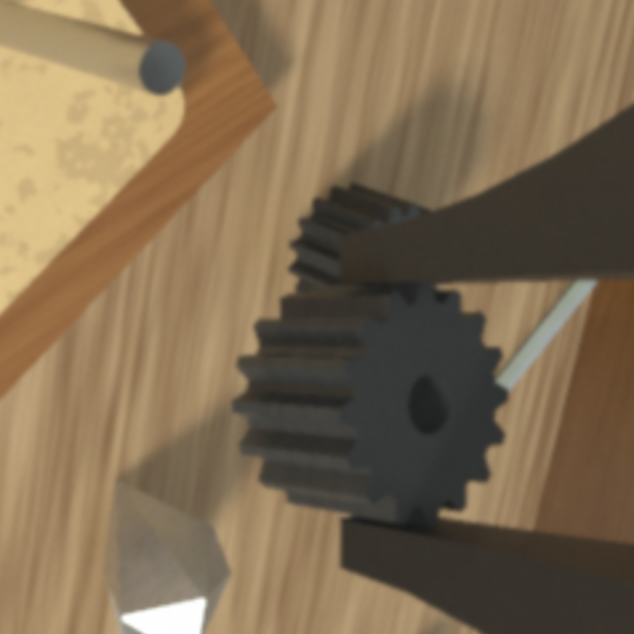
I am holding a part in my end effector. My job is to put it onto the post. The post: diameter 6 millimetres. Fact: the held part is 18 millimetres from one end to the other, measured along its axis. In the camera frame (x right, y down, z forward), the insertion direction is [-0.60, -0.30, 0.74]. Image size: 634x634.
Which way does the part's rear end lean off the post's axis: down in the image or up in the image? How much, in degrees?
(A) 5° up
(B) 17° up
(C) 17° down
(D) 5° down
B

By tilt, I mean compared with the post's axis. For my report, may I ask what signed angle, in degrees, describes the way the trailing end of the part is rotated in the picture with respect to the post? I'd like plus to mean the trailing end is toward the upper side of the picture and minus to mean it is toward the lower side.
+17°

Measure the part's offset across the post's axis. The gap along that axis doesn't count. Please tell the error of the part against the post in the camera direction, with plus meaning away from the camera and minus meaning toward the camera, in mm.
+27.9 mm

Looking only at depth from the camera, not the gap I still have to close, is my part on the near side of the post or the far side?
It's on the far side.

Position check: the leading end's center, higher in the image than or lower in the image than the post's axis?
Lower

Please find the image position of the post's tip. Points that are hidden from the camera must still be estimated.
(162, 68)

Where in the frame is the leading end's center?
(319, 396)

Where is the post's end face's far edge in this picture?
(182, 79)

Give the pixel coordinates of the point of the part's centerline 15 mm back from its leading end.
(410, 403)

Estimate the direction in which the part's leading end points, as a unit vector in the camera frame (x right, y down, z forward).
[-0.64, 0.00, 0.77]

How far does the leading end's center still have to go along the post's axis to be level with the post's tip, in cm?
1.49 cm

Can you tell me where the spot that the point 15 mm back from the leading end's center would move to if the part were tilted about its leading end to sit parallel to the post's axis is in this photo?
(405, 444)

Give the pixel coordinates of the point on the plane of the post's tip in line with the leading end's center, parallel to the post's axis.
(245, 355)
